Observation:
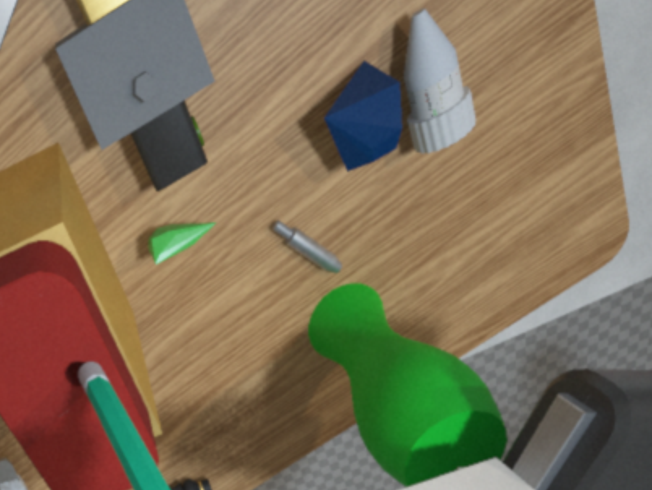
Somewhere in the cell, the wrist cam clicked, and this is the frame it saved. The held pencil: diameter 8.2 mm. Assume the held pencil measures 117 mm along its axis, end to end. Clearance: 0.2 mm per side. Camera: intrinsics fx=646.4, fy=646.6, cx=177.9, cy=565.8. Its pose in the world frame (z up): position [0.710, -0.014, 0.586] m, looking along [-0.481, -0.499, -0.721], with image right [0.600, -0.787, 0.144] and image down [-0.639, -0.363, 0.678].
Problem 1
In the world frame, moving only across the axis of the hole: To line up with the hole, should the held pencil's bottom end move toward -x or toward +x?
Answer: -x

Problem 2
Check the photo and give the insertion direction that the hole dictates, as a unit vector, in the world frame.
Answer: [0.00, 0.00, -1.00]

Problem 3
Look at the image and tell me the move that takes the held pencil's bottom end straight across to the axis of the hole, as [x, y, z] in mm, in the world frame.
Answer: [-3.2, 2.6, 0.0]

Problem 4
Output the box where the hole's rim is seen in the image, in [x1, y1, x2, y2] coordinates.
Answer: [65, 363, 91, 387]

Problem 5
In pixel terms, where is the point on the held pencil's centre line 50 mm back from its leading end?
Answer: [129, 447]

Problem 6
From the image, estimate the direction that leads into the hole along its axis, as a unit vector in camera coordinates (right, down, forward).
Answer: [-0.14, -0.68, 0.72]

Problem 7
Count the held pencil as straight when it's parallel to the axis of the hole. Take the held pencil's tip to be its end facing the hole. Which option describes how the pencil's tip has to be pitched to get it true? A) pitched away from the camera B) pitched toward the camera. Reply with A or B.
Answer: B

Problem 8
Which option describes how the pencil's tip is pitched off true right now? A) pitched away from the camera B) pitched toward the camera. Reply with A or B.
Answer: A

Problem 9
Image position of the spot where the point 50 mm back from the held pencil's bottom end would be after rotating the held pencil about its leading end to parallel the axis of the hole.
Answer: [98, 455]

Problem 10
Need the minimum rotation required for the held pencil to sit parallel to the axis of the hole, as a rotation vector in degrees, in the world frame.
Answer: [-7, -7, 0]

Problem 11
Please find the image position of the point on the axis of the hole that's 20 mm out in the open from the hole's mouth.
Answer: [80, 405]

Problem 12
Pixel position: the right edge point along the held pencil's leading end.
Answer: [99, 371]

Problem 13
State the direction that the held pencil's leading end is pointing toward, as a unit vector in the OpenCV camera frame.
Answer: [-0.32, -0.63, 0.71]

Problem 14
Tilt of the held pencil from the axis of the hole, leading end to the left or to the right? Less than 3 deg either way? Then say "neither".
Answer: left

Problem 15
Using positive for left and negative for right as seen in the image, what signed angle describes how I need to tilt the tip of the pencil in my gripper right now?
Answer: -10°

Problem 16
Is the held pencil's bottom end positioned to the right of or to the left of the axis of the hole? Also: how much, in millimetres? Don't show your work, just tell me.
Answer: right, 3.9 mm

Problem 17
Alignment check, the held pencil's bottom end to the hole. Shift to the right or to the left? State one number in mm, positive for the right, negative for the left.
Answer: -3.9

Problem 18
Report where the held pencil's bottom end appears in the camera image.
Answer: [89, 372]

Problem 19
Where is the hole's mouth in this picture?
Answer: [78, 375]

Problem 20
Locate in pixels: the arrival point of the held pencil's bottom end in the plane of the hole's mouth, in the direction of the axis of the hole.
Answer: [89, 371]

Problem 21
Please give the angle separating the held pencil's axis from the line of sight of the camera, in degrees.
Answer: 27 deg

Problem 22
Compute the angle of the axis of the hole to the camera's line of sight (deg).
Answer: 26 deg
